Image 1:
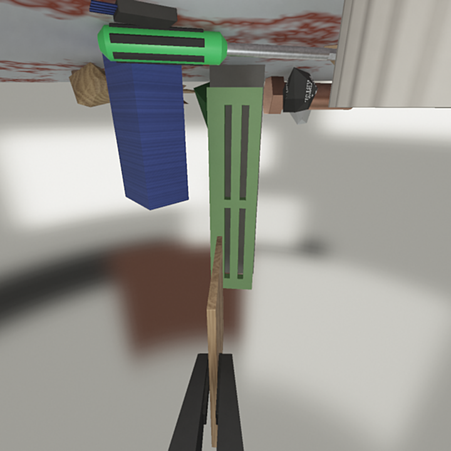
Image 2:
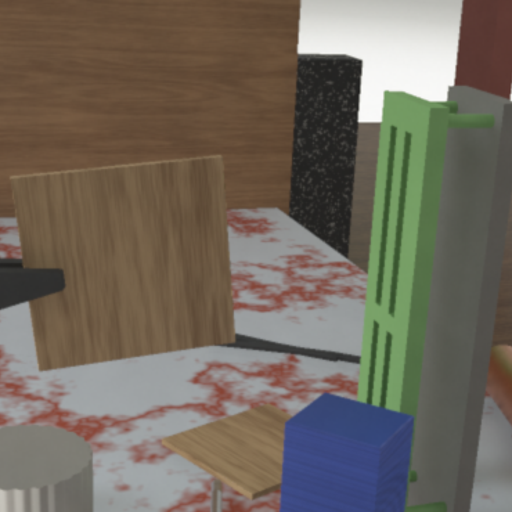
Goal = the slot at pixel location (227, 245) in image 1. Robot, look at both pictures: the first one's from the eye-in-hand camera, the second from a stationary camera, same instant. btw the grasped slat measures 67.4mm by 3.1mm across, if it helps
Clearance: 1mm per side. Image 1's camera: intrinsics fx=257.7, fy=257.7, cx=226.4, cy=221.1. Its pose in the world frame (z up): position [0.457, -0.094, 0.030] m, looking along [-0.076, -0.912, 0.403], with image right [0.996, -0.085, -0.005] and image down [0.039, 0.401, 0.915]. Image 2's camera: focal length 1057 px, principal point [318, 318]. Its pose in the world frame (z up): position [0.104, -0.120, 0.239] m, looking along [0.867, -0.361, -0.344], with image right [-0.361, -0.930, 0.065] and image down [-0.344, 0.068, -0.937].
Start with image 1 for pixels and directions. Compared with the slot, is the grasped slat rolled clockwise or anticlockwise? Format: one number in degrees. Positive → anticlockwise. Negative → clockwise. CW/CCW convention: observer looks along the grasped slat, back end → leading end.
1

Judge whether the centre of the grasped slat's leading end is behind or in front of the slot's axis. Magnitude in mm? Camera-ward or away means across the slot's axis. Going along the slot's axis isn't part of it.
In front, 6.8 mm

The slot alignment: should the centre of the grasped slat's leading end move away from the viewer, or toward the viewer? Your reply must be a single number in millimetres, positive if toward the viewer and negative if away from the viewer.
-6.8

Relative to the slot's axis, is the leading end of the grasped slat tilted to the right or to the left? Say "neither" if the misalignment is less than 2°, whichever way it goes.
Left

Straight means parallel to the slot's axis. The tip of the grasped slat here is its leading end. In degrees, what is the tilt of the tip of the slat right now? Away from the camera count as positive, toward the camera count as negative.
+6°

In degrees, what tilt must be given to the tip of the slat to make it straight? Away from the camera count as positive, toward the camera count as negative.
-6°
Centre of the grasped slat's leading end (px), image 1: [220, 285]
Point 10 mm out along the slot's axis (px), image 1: [226, 251]
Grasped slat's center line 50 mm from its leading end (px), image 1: [216, 347]
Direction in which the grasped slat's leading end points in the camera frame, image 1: [0.02, -0.31, 0.95]
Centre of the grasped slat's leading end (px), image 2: [228, 251]
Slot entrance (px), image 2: [399, 226]
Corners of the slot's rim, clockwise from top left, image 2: [405, 131], [411, 134], [393, 317], [388, 313]
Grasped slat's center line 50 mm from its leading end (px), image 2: [83, 269]
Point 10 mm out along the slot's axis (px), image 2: [374, 227]
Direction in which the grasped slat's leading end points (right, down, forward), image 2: [0.95, -0.14, 0.26]
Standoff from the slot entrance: 64.6 mm
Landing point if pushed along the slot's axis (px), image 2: [396, 243]
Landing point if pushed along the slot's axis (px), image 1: [228, 238]

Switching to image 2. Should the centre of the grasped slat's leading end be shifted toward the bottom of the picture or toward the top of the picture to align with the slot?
Up
